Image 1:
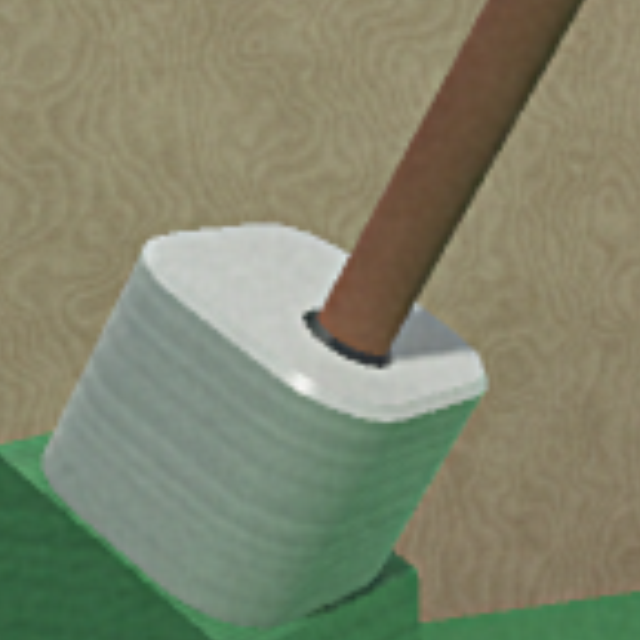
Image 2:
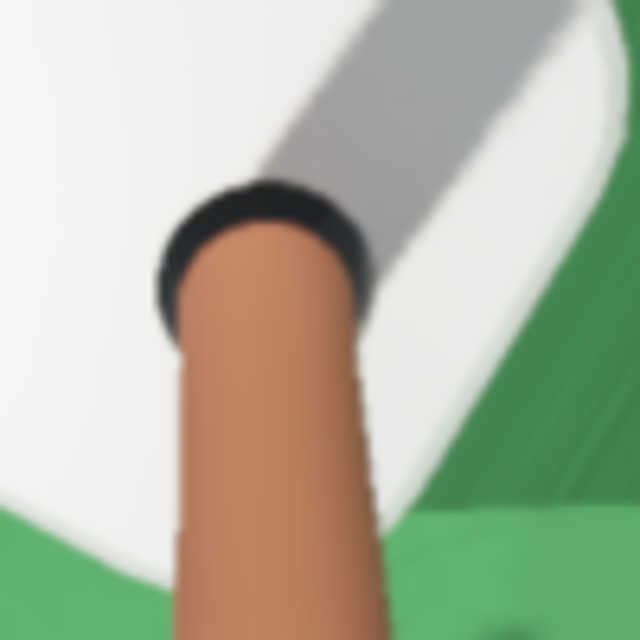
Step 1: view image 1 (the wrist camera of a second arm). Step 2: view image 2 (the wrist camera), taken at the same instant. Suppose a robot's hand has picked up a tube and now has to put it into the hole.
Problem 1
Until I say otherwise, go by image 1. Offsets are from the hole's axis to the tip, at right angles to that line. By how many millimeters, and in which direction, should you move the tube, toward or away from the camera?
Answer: 0.7 mm away from the camera
